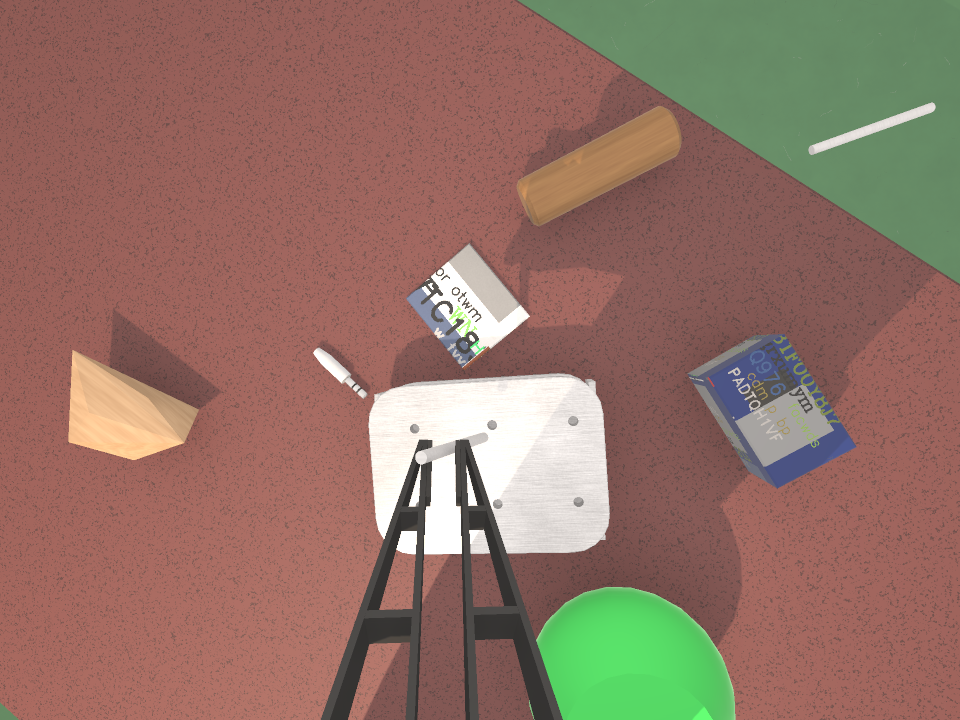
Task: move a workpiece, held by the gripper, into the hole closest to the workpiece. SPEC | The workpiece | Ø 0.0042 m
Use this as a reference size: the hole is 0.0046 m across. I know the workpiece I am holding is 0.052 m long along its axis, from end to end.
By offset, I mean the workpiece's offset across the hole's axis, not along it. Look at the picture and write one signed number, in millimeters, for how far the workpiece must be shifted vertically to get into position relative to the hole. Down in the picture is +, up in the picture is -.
-1.6 mm
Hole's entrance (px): [492, 425]
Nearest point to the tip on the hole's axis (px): [487, 433]
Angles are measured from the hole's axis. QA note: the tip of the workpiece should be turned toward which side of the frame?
Left
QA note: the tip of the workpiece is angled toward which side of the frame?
Right
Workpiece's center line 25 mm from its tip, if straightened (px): [475, 451]
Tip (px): [483, 437]
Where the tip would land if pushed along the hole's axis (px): [489, 428]
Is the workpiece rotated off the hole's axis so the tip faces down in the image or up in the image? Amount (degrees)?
4° down
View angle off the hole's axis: 12°
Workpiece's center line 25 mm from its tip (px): [457, 445]
